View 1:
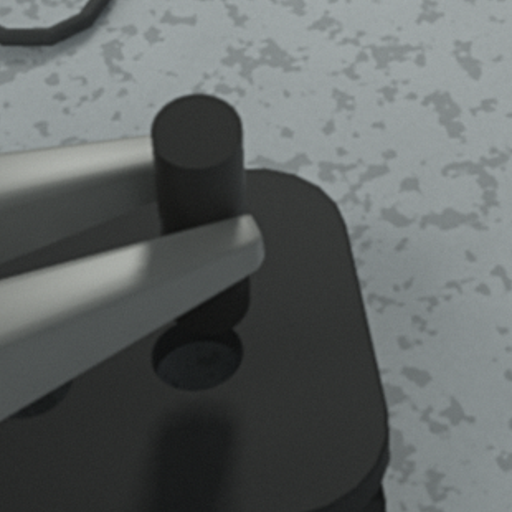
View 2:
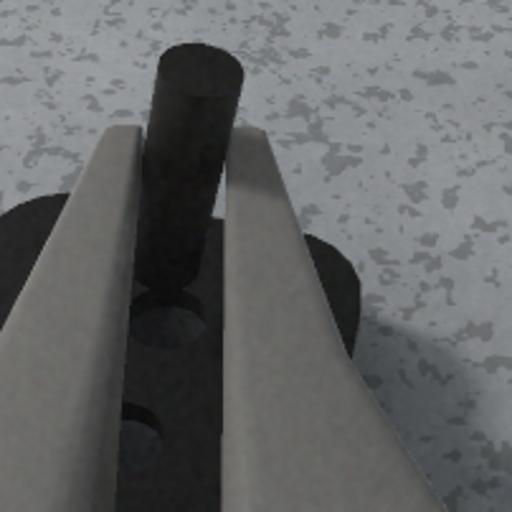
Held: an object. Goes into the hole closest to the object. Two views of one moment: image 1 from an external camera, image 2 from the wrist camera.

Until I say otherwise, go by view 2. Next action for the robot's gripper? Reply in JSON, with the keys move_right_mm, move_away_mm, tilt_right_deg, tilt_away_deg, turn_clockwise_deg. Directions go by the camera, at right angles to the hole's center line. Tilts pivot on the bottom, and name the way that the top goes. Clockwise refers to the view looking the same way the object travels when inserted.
{"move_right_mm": -0.1, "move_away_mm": -2.3, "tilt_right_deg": -10, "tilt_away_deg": 2, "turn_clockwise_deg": 0}
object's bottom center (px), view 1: (209, 298)
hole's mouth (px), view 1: (197, 354)
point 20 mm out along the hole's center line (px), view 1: (179, 235)
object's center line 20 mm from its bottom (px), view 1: (201, 198)
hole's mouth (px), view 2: (165, 317)
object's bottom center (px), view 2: (162, 263)
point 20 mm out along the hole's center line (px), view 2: (157, 212)
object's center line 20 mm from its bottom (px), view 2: (185, 151)
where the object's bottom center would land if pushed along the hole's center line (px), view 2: (165, 304)
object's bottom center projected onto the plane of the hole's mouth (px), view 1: (215, 346)
